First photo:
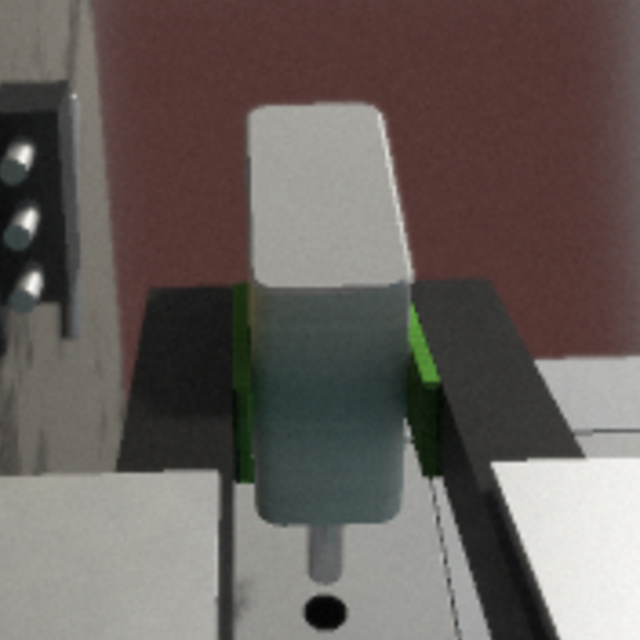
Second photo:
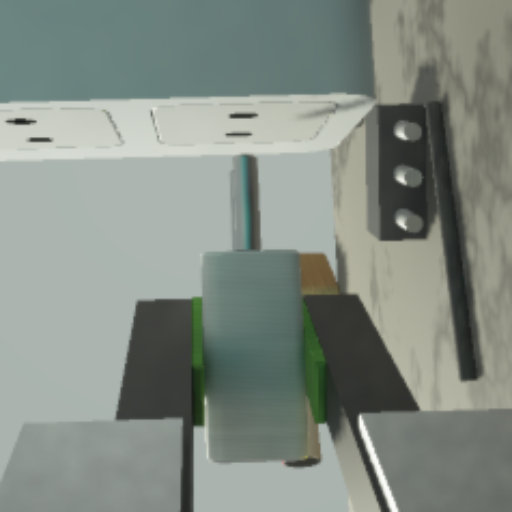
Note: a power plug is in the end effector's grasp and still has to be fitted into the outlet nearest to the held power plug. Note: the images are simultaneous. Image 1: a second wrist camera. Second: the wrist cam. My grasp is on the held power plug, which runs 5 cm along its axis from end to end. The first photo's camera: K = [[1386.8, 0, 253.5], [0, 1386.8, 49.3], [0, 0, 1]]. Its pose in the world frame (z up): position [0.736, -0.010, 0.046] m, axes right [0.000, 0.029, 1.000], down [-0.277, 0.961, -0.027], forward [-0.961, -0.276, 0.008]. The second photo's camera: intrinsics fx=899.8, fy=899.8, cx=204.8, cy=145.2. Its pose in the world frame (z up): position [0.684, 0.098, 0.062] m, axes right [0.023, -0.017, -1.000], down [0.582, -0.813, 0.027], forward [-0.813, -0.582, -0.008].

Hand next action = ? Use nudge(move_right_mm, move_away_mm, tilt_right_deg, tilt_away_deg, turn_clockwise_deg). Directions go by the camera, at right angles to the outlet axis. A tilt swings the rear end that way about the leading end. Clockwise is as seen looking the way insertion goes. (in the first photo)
nudge(0.1, 0.0, 0, 0, 0)
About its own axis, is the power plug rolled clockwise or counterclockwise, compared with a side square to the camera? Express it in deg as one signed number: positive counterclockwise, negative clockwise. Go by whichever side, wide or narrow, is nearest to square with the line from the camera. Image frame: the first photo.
4
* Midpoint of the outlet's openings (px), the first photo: [320, 551]
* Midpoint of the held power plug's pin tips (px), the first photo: [320, 512]
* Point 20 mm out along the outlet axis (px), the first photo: [321, 437]
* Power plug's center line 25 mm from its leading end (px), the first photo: [320, 361]
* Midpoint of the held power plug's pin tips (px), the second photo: [242, 163]
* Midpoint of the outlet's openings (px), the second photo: [240, 125]
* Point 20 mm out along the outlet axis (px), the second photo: [244, 232]
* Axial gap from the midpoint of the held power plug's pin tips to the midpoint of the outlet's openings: 7.1 mm
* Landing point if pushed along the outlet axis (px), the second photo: [241, 125]
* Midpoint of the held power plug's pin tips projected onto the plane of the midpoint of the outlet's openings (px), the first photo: [319, 551]
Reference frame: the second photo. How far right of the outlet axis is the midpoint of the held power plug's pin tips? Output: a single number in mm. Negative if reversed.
0.1
